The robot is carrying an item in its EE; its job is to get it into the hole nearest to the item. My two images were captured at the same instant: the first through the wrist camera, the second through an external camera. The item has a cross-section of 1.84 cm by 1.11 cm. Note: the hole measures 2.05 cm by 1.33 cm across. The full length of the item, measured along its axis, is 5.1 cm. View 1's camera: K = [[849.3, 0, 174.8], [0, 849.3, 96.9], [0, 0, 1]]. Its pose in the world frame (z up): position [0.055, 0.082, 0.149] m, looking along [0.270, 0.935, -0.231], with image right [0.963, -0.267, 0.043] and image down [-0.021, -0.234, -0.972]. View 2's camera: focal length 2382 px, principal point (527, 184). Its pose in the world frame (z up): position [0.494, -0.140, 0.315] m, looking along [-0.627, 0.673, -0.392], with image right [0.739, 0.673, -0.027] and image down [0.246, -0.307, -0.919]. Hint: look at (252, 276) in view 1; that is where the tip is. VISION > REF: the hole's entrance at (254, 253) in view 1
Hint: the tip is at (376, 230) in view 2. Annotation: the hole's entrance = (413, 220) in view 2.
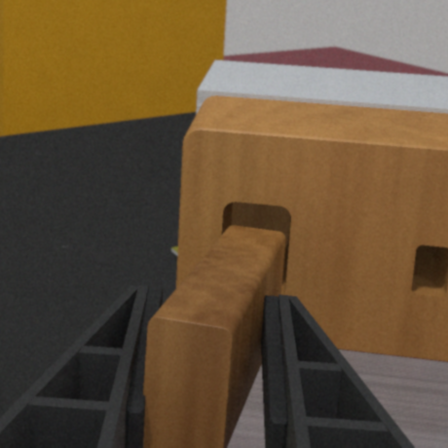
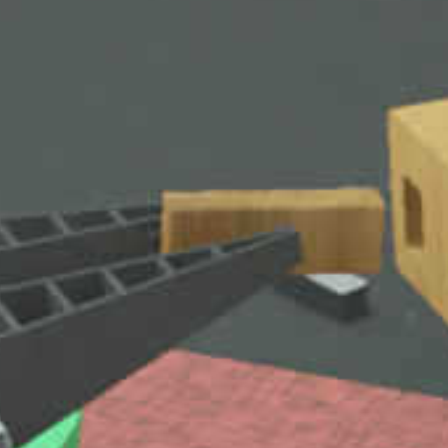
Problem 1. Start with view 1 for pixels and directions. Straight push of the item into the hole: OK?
Not yet. Swing the item's rear end 7.1° to the right and 6.9° further from the camera, pivoting on its tip. Then slide it straight in.
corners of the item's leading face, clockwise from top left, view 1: (227, 224), (286, 232), (278, 328), (219, 319)
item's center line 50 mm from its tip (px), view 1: (186, 388)
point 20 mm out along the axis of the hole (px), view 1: (247, 298)
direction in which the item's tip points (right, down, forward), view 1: [0.26, -0.09, 0.96]
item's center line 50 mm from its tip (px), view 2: (169, 235)
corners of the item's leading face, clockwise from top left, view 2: (374, 186), (385, 203), (379, 274), (368, 256)
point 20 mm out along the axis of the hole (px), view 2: (335, 236)
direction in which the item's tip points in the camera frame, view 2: [0.95, -0.02, 0.30]
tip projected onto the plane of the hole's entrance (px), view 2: (414, 223)
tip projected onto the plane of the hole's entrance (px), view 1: (255, 255)
